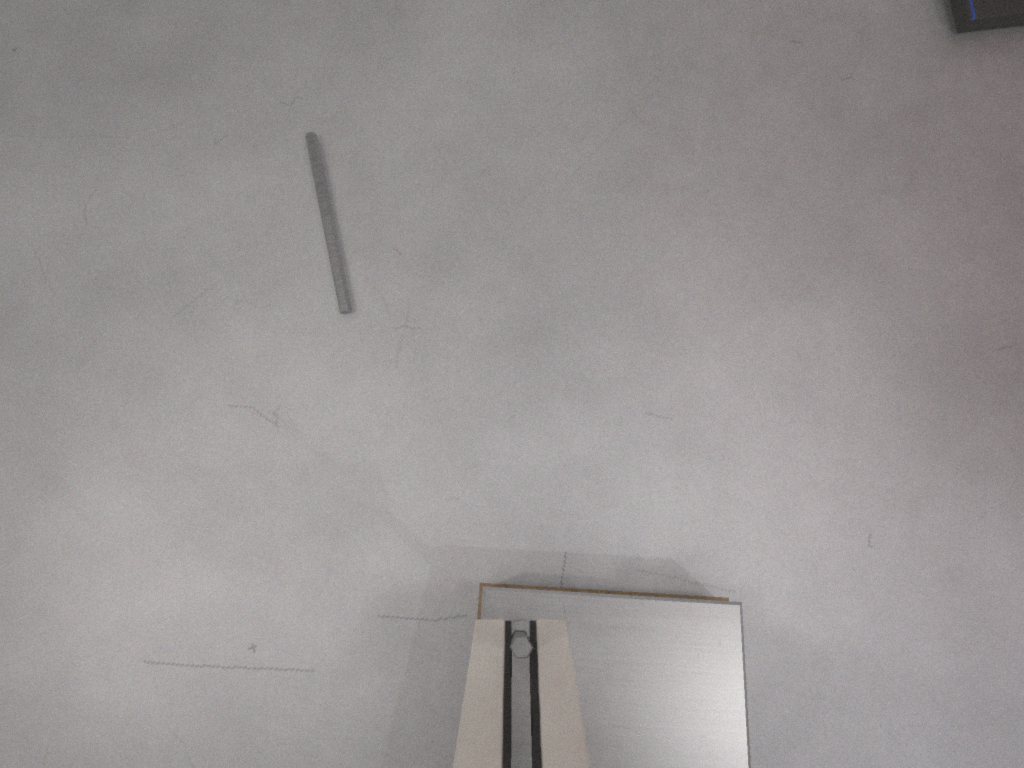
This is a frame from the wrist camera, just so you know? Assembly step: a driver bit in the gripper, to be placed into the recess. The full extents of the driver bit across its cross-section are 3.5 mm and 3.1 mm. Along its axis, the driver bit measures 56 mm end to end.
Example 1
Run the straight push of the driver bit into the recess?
Not yet. Twist the driver bit 3 degrees clockwise, as seen from its tail end. Then slide it straight in.
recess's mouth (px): (520, 638)
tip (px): (519, 639)
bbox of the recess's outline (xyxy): [511, 630, 528, 647]
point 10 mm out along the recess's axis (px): (520, 639)
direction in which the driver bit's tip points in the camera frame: [0.01, 0.34, 0.94]
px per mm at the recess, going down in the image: 4.6
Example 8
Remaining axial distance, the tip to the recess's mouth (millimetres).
Hard to tell from nearly end-on: roughly 0 to 15 mm. A look from the side would help.
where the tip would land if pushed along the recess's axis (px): (519, 639)
